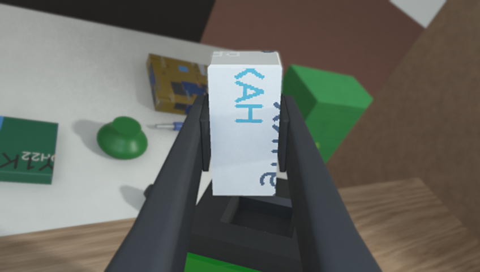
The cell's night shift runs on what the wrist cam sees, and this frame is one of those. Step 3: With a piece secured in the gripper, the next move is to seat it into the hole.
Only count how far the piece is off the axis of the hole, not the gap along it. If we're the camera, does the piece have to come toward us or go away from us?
away from us
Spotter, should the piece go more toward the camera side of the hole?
No
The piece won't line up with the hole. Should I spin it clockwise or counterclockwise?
Spin it 16° clockwise.
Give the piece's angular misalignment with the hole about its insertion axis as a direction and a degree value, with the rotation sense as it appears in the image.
anticlockwise 16 deg
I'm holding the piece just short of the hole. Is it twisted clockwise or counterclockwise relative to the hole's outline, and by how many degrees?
Counterclockwise, 16 degrees.
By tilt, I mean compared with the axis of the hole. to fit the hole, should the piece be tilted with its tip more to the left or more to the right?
left
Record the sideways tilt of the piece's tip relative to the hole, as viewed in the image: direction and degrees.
Right, 2°
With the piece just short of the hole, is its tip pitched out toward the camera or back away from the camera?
Out toward the camera
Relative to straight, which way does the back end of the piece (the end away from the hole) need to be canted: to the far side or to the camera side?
Camera side
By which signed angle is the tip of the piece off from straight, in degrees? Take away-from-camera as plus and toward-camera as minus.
-2°
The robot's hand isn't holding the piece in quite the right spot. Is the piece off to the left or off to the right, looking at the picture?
It's off to the left.
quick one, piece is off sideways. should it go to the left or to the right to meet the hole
to the right
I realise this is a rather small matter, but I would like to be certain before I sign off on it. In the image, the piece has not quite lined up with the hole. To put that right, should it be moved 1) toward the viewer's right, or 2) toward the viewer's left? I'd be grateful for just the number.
1
